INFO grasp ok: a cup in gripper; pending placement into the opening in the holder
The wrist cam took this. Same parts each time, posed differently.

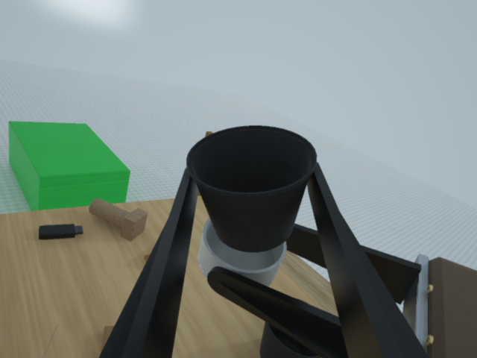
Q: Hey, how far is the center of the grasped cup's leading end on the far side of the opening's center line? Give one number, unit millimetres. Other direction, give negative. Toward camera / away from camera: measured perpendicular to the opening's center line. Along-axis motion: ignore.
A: 1.4
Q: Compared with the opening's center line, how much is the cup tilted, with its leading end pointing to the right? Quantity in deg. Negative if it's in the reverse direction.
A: 15
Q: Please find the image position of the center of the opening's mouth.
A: [245, 236]
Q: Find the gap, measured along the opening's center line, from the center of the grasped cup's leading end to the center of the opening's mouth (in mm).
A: 12.9

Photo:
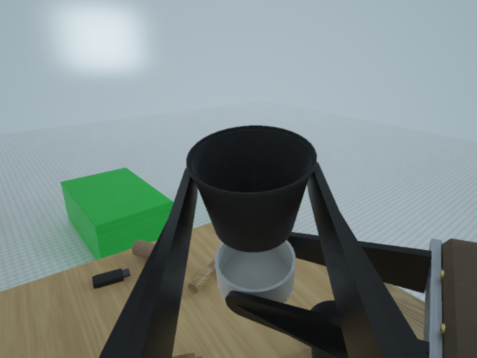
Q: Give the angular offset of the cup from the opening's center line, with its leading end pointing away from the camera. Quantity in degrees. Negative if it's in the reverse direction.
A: 0
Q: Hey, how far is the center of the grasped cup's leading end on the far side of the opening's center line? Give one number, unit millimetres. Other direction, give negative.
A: 0.0
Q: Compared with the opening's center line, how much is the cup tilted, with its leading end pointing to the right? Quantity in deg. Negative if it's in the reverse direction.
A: 0
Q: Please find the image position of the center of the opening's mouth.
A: [254, 256]
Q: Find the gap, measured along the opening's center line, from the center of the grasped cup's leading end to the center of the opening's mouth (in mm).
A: 31.8
